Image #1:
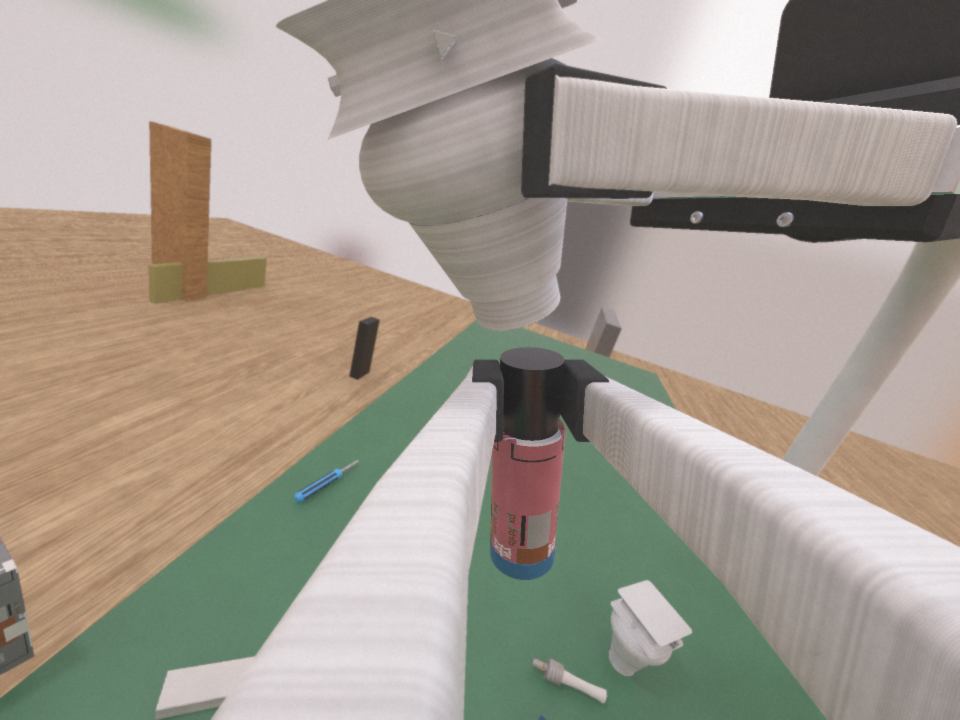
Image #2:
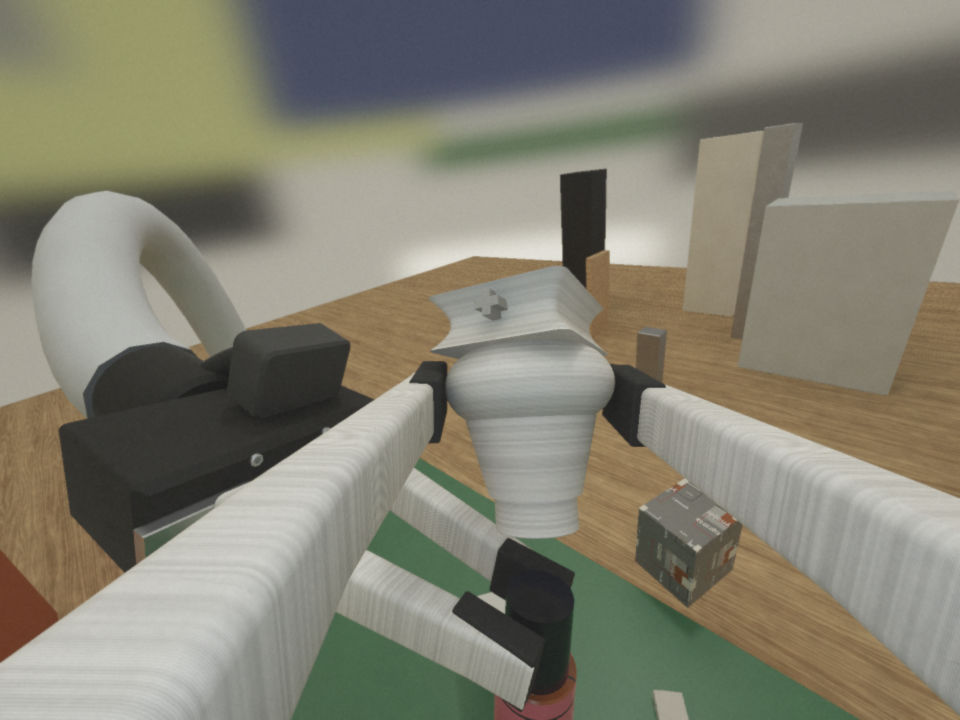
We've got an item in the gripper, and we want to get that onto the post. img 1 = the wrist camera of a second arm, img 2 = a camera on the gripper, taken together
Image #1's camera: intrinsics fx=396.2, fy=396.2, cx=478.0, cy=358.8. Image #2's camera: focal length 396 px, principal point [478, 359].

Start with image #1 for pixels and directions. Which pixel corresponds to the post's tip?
[532, 357]
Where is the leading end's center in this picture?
[517, 306]
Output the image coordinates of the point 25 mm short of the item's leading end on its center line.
[495, 226]
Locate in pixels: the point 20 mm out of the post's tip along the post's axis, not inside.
[535, 298]
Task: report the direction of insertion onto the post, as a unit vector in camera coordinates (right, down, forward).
[0.00, 0.93, 0.36]
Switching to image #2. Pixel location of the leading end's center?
[537, 527]
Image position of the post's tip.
[539, 594]
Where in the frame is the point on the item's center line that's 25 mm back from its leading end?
[531, 447]
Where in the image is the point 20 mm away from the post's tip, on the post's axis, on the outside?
[542, 537]
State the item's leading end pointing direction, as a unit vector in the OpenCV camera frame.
[0.04, 0.98, -0.17]
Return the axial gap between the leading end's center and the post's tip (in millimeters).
18 mm
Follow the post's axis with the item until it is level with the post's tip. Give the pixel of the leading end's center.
[534, 577]
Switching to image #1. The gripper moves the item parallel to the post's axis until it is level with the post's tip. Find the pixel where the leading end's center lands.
[515, 362]
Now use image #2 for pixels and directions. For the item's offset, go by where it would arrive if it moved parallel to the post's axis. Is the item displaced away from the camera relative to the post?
Yes
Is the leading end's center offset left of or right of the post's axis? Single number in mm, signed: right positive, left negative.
-2
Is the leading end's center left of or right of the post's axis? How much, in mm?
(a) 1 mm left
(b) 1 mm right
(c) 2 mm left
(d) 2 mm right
c
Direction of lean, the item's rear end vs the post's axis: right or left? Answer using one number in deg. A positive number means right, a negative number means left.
-7
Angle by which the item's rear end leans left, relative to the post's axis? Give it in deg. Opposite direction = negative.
7
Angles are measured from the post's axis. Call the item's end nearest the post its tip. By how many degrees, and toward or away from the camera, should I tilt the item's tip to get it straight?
20 degrees, away from the camera.
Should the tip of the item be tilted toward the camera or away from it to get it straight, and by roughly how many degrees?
Away from the camera, 20°
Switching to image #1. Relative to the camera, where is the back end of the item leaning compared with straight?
Toward the camera
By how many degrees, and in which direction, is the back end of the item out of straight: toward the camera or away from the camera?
16°, toward the camera
